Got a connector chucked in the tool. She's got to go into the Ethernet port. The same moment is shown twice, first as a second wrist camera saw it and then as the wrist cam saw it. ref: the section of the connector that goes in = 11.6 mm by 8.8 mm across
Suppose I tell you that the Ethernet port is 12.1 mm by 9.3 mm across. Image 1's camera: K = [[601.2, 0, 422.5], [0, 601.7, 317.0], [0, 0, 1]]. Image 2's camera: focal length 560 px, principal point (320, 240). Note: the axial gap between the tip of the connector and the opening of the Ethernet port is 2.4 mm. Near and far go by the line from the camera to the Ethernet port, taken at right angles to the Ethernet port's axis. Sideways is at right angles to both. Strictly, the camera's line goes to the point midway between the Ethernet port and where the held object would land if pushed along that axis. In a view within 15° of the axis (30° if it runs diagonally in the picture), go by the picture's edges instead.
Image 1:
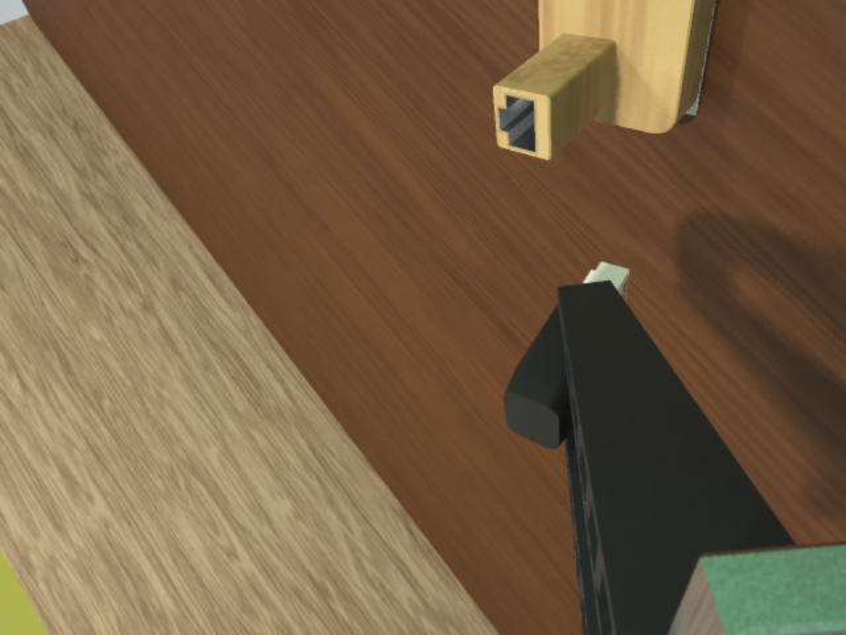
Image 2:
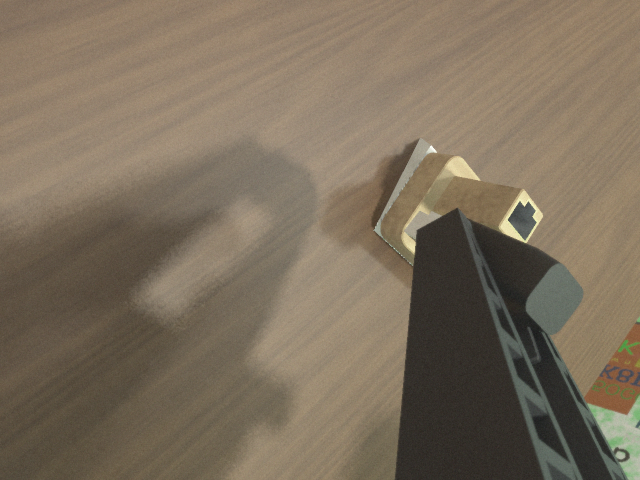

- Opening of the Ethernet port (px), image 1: (521, 124)
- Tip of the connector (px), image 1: (613, 283)
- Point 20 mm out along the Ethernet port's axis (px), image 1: (466, 170)
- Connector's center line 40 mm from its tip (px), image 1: (537, 410)
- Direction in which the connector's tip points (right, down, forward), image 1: [0.54, -0.66, 0.51]
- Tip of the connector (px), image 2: (423, 232)
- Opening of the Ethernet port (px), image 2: (522, 221)
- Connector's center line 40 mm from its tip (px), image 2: (543, 294)
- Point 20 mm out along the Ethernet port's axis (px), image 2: (582, 236)
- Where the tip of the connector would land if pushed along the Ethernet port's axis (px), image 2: (417, 230)
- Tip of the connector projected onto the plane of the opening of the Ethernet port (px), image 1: (618, 277)

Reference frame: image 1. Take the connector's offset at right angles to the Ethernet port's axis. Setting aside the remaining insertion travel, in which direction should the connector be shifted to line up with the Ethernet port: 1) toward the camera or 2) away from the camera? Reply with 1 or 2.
1

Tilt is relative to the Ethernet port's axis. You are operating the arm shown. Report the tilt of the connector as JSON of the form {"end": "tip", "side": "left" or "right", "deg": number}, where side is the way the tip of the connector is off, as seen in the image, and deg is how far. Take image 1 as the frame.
{"end": "tip", "side": "left", "deg": 5.5}

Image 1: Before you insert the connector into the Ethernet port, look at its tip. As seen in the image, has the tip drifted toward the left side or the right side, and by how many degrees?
The left side, 5.5 degrees

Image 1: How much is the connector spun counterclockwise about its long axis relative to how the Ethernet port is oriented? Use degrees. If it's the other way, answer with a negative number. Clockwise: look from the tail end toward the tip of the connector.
0.0

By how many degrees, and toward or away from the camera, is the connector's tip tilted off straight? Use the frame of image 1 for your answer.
3.4 degrees, away from the camera.

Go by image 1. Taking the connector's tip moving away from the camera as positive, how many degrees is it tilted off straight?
3.4°

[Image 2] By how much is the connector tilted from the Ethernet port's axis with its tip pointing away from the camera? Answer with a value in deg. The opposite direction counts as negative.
2.8

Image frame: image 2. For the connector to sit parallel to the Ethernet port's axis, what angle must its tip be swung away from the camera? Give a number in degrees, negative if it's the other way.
-2.8
